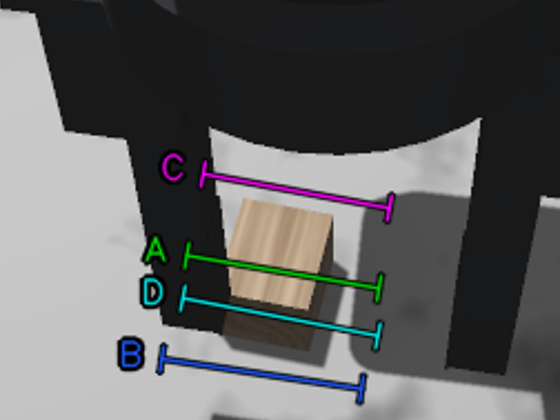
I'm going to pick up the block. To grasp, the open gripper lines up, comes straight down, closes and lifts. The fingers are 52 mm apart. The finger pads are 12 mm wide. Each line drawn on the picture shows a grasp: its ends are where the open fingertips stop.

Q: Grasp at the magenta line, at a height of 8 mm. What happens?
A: The fingers miss it, and close on air.
